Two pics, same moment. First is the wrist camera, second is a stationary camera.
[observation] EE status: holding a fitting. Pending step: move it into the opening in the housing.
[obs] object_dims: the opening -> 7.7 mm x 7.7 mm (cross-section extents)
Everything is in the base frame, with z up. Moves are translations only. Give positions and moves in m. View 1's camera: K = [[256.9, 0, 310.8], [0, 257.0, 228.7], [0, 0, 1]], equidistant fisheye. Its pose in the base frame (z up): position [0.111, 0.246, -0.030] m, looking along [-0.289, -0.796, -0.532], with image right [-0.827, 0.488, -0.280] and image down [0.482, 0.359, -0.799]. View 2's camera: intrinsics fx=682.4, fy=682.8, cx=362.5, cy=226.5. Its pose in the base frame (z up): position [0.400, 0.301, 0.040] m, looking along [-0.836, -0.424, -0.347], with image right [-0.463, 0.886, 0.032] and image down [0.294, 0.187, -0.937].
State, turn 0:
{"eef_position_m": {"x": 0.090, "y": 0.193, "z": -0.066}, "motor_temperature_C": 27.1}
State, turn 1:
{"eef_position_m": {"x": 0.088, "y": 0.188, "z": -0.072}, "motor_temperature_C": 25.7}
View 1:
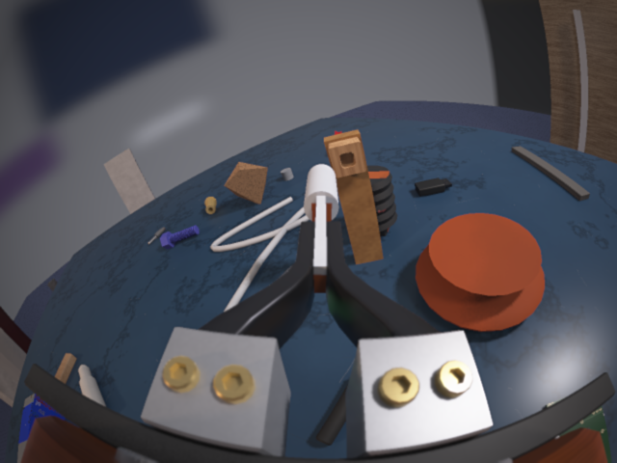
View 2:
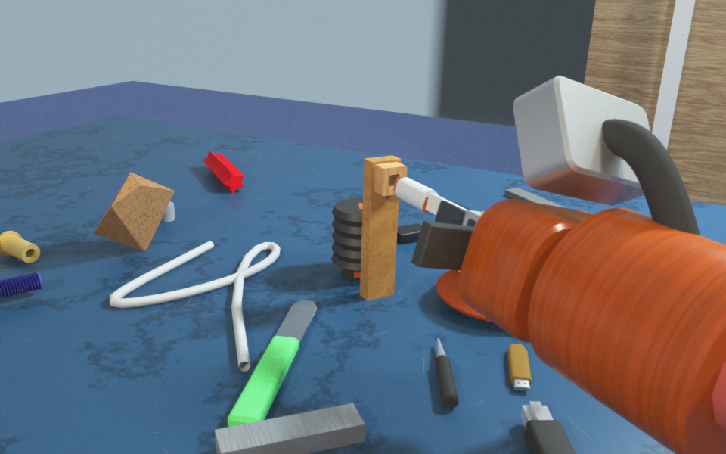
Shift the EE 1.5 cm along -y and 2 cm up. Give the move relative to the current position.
{"x": 0.000, "y": -0.015, "z": 0.020}

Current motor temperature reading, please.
25.7 C
